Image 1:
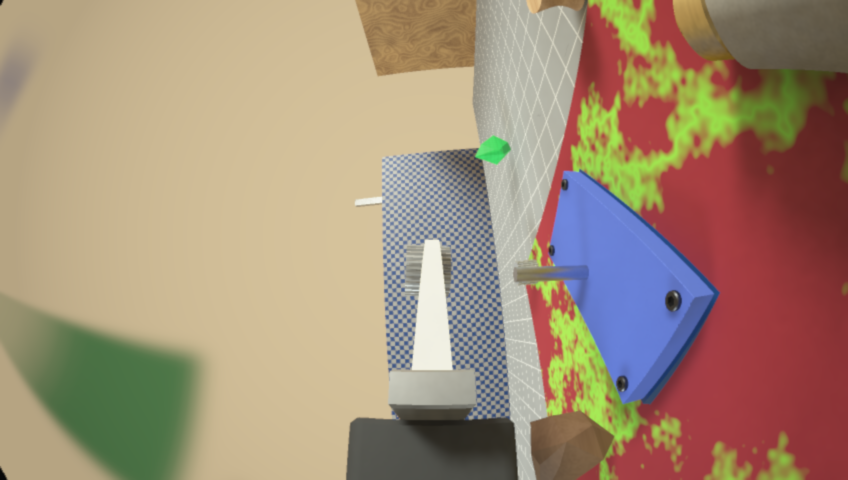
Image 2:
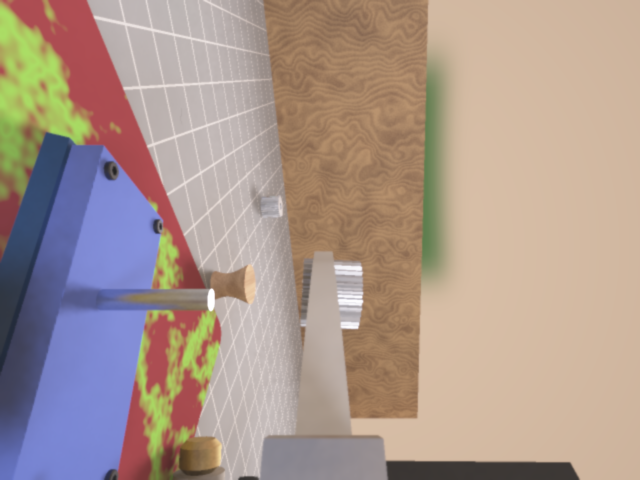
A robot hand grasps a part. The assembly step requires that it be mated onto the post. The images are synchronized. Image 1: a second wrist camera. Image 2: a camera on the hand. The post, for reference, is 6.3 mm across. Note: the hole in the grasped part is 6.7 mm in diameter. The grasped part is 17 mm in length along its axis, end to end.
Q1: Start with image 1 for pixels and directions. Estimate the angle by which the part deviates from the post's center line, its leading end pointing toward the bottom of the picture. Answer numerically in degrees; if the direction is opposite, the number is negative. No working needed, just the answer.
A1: 2
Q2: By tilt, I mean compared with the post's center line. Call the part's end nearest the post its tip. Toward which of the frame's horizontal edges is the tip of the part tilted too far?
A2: Toward the bottom edge
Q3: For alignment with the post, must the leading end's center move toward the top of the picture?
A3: no
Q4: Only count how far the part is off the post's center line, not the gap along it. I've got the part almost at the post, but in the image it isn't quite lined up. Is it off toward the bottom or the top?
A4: top
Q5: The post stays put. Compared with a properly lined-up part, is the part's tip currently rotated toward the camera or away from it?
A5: The tip is rotated 4° away from the camera.
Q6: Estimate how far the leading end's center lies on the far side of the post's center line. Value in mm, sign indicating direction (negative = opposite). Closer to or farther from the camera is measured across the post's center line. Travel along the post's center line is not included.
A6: 1.9
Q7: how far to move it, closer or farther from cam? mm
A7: closer, 1.9 mm
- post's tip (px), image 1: (515, 274)
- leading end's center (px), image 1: (448, 271)
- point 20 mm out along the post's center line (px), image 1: (466, 275)
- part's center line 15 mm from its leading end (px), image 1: (410, 270)
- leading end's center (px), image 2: (302, 291)
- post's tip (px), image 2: (211, 299)
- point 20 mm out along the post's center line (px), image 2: (278, 299)
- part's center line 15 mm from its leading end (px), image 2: (351, 294)
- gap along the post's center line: 27.0 mm
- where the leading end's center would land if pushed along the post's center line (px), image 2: (212, 291)
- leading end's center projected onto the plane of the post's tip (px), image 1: (513, 270)
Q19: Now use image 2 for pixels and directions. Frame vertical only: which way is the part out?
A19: Toward the top
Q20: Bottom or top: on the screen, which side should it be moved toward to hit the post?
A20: bottom
